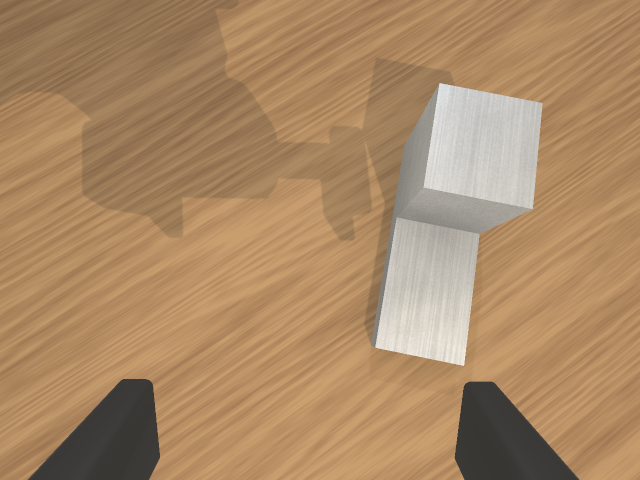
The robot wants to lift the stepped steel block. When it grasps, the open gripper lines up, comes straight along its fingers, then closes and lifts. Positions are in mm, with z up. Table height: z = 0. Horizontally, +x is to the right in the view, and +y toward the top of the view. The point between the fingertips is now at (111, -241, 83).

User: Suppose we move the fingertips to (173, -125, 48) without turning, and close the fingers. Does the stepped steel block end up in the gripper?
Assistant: No

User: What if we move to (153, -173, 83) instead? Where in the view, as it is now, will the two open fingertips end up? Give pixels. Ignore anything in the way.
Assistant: (343, 139) and (600, 144)

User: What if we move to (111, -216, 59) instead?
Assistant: (196, 306) and (421, 308)
